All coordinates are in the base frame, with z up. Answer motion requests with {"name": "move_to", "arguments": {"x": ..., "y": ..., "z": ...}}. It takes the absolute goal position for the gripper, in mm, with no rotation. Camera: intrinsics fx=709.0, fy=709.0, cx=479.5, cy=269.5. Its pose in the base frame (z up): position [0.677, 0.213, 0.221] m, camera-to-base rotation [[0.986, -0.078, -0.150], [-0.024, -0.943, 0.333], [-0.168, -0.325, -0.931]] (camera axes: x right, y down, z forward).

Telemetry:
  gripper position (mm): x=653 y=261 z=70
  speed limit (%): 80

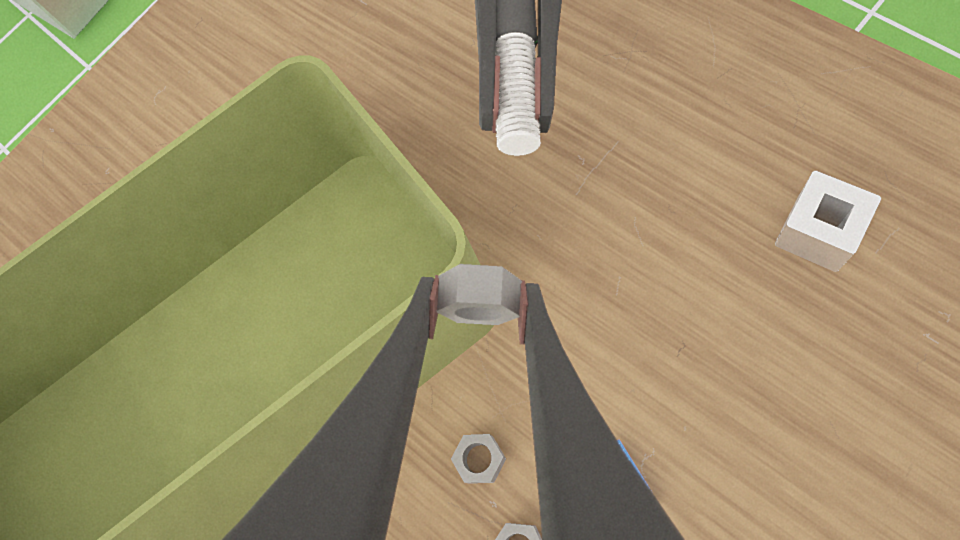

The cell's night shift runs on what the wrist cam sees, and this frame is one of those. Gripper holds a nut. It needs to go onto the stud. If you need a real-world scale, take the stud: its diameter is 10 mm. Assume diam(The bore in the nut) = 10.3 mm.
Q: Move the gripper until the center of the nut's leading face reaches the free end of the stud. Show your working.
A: Now at x=653 y=261 z=70
Move by x=11 y=28 z=7
x: 653 + 11 = 664
y: 261 + 28 = 289
z: 70 + 7 = 77
Final answer: {"name": "move_to", "arguments": {"x": 664, "y": 289, "z": 77}}
